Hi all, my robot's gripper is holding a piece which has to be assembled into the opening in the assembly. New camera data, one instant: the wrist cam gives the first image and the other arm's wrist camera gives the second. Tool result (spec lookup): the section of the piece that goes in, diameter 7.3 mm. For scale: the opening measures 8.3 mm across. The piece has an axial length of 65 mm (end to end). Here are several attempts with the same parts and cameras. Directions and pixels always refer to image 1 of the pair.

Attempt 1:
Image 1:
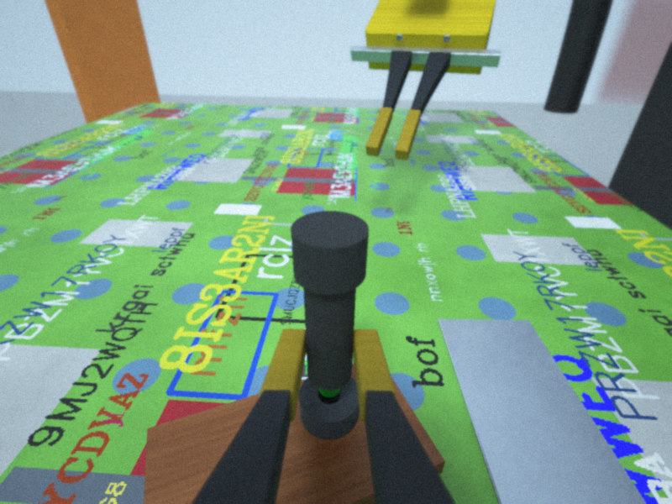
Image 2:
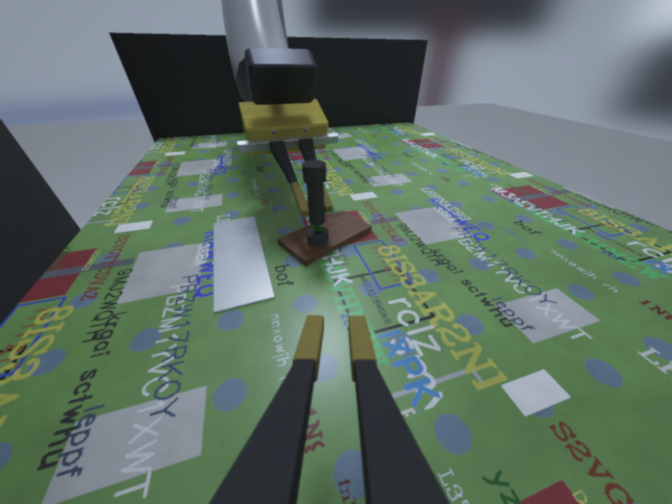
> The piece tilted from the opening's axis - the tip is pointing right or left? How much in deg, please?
0 deg

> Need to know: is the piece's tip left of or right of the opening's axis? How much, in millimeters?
0.0 mm

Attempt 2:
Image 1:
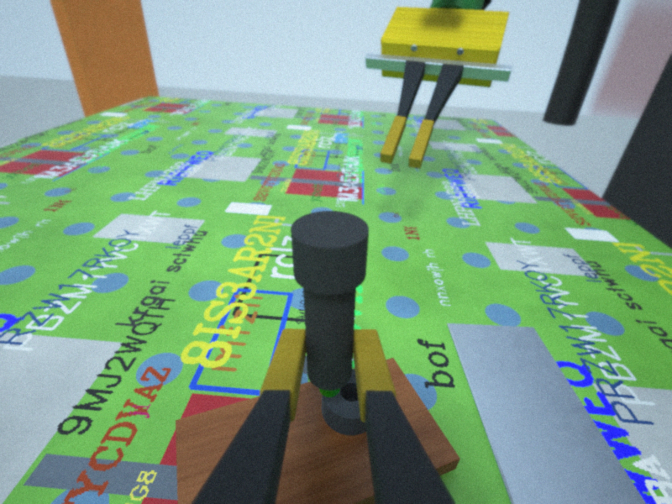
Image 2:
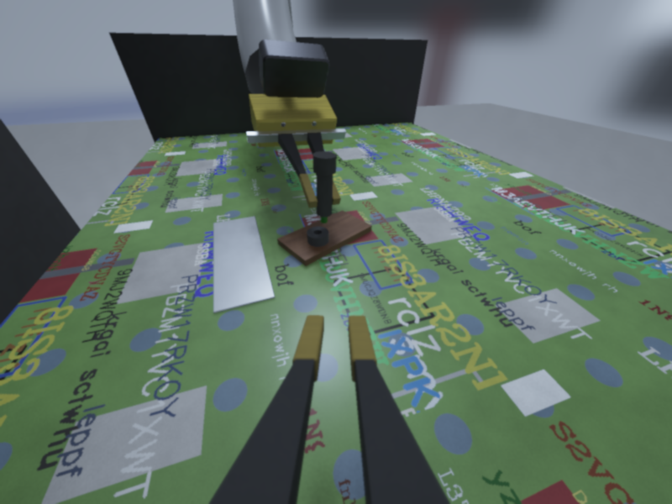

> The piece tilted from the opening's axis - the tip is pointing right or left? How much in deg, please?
Right, 2 deg

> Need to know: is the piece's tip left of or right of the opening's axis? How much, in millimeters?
Left, 8.0 mm

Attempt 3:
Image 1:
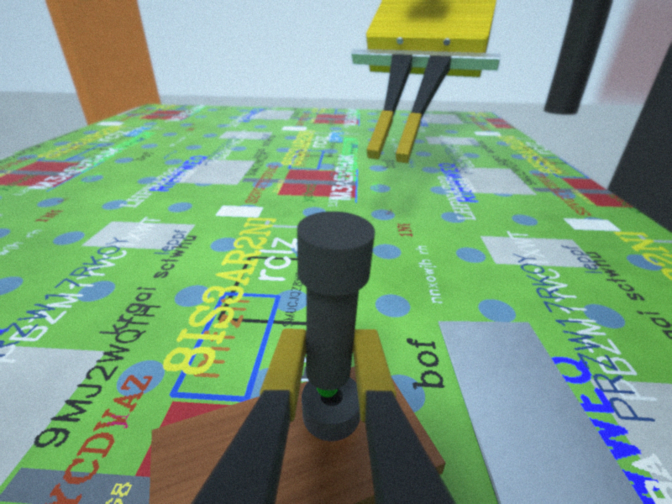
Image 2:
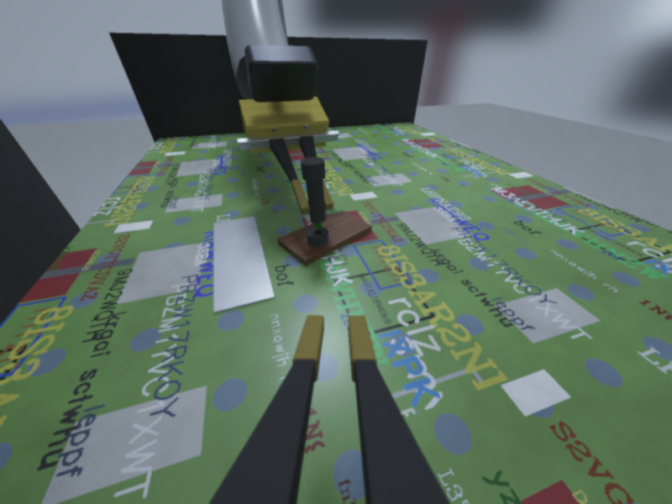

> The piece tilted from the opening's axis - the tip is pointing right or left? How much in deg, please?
Left, 2 deg

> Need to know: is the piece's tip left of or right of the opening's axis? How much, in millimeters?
Left, 1.6 mm

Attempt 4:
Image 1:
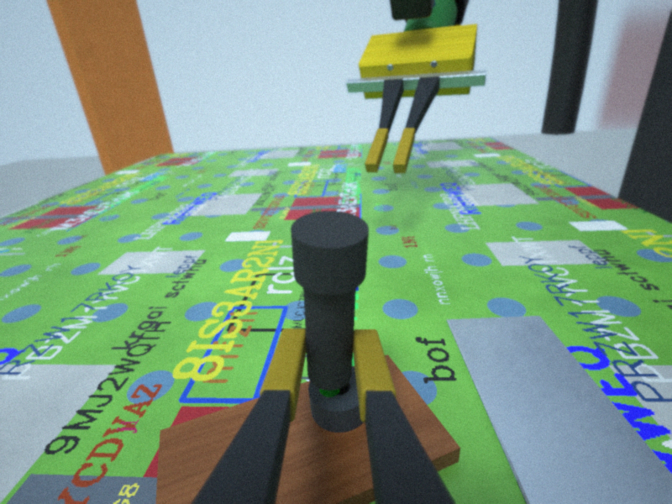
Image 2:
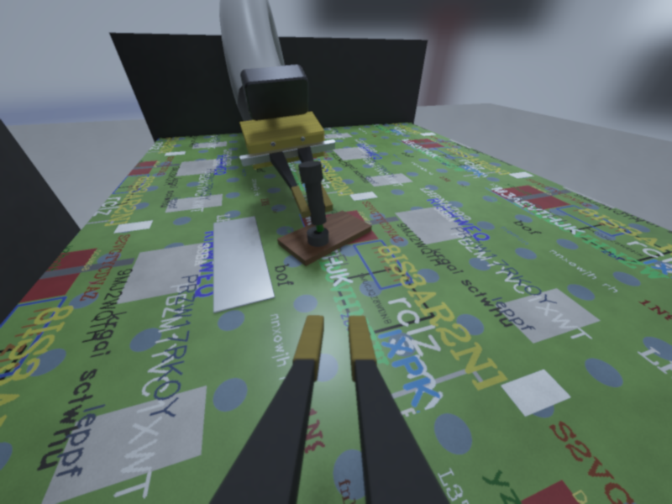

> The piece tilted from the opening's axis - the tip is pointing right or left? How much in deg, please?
Left, 4 deg

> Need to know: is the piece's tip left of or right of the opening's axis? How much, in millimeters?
Left, 3.3 mm
